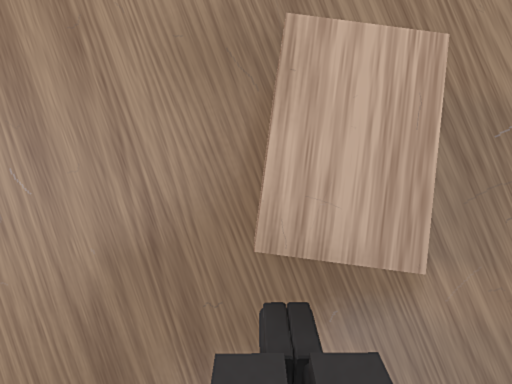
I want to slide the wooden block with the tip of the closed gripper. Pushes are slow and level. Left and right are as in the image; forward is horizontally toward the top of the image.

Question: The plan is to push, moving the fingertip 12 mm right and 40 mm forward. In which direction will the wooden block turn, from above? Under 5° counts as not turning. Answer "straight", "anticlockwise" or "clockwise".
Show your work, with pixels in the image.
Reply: The push goes from (285, 324) to (320, 204).
In the image, it goes mostly up.
The center of mass is at (332, 155). Projected to the push's height, it's at (337, 152).
The push's line passes through the center of mass.
Pushing up, through the center of mass, slides it with almost no turn.
Answer: straight

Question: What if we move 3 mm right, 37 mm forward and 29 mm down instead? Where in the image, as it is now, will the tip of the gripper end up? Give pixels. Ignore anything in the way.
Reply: (284, 212)

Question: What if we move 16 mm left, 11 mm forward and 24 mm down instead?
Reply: (241, 276)
